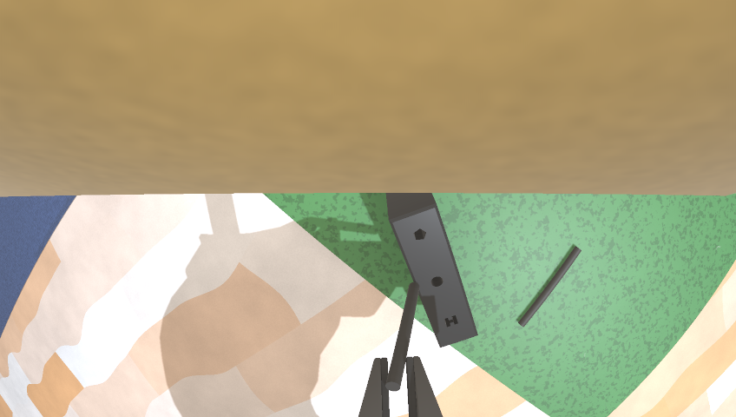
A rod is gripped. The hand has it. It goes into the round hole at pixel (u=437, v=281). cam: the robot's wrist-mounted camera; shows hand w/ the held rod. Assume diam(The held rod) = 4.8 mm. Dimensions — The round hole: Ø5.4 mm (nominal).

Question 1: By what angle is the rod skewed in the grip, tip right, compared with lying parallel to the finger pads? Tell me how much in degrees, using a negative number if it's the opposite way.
12
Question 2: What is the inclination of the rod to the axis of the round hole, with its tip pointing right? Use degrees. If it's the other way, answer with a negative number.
12
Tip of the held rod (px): (414, 286)
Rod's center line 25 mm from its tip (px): (406, 323)
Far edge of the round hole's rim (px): (438, 286)
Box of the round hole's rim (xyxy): [431, 276, 443, 286]
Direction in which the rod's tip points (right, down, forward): [0.20, -0.37, 0.91]
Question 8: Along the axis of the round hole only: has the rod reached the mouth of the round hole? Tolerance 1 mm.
Yes
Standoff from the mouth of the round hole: 0.7 mm
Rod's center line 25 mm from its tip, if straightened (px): (420, 323)
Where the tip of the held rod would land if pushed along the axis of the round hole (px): (414, 285)
